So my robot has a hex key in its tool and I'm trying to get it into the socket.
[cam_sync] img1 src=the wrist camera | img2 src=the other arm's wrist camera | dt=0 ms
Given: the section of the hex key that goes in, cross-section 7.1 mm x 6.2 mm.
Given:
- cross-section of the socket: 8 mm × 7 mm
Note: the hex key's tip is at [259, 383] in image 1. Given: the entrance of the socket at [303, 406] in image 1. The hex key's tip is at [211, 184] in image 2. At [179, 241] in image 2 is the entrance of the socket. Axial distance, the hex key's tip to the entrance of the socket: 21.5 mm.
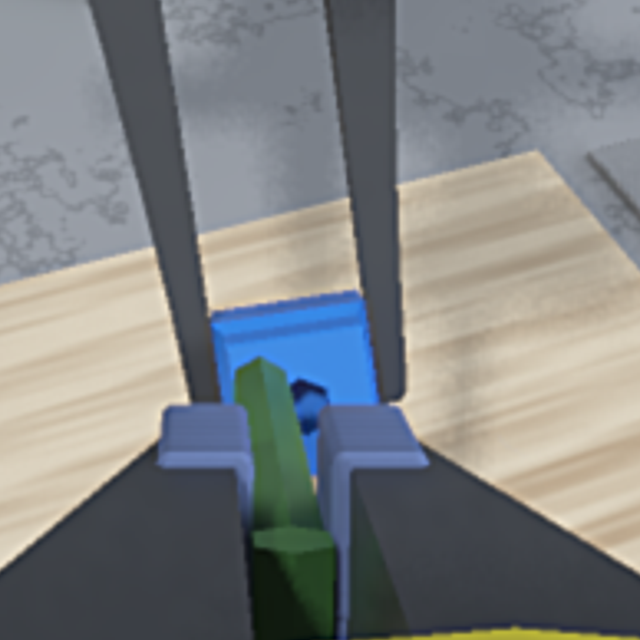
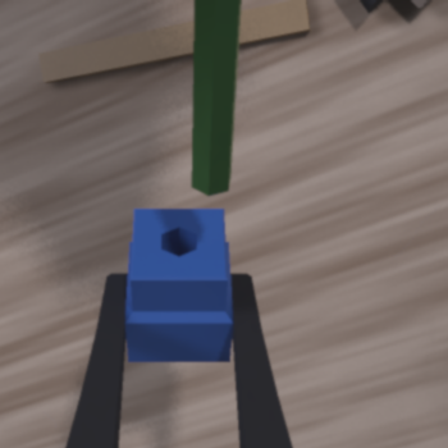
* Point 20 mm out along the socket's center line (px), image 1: [312, 438]
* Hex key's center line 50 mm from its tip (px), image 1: [278, 499]
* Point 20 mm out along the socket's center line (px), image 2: [179, 160]
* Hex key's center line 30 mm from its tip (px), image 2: [217, 15]
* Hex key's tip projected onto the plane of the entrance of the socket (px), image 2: [207, 271]
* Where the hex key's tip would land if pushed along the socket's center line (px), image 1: [254, 354]
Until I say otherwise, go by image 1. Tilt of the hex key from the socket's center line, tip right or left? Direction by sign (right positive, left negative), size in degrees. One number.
-0.3
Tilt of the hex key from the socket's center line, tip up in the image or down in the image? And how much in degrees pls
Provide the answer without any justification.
Up, 2.1°
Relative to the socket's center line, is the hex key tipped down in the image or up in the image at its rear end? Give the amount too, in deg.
Down, 2.1°
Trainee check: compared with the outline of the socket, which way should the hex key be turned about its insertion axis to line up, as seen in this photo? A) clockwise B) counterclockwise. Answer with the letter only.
B
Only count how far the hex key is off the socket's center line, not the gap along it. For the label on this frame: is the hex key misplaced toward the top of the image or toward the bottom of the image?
Top
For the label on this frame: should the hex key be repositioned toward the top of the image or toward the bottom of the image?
Bottom
